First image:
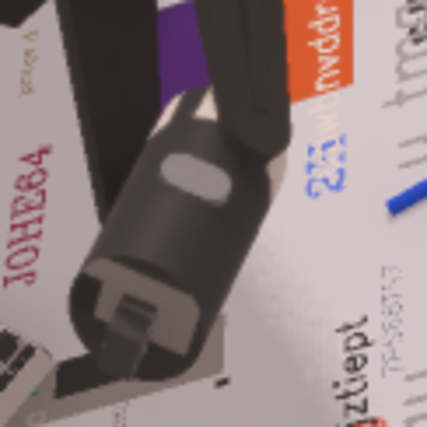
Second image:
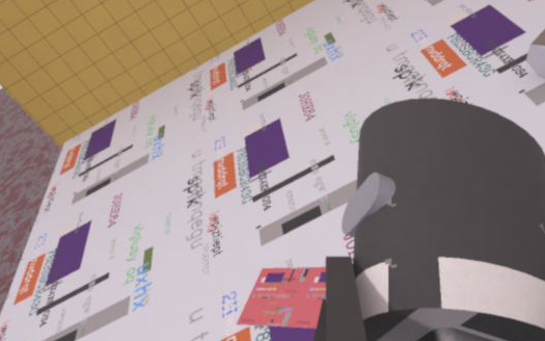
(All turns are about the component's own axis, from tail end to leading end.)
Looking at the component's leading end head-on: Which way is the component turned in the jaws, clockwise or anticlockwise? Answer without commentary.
Anticlockwise
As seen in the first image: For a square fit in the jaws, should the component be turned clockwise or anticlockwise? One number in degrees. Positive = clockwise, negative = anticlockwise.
25
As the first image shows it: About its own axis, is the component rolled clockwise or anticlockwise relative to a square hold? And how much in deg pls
Anticlockwise, 25°
